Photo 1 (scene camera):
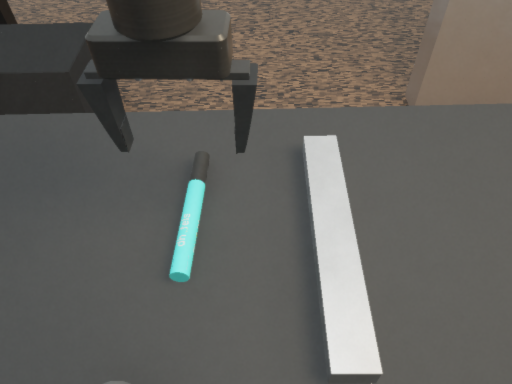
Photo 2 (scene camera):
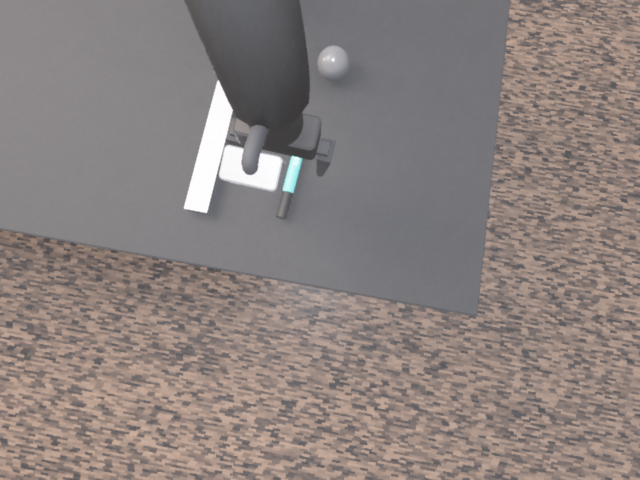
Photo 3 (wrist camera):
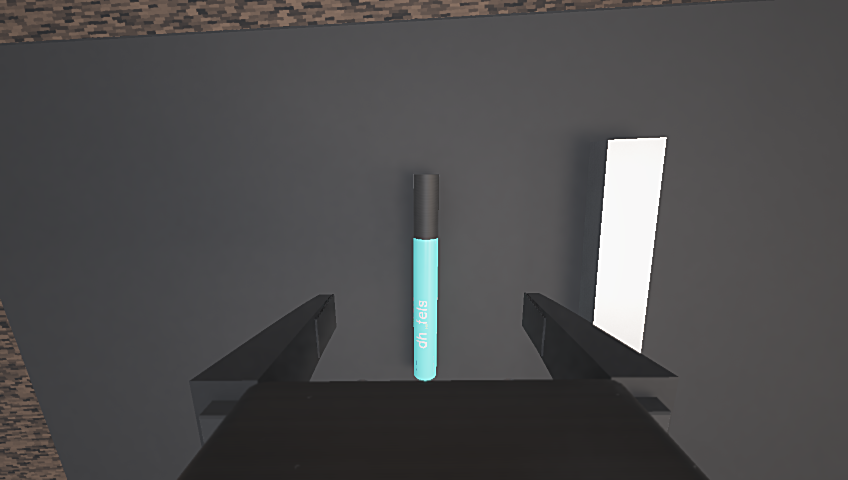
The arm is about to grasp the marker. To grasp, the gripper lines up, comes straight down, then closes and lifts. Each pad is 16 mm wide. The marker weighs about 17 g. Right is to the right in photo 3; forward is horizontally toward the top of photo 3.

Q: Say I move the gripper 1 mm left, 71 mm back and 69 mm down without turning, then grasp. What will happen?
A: It's held firmly, and lifts cleanly.

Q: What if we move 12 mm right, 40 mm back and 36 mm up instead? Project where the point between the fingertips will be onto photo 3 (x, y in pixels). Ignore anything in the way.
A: (462, 447)

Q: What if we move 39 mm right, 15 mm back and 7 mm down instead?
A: (508, 332)
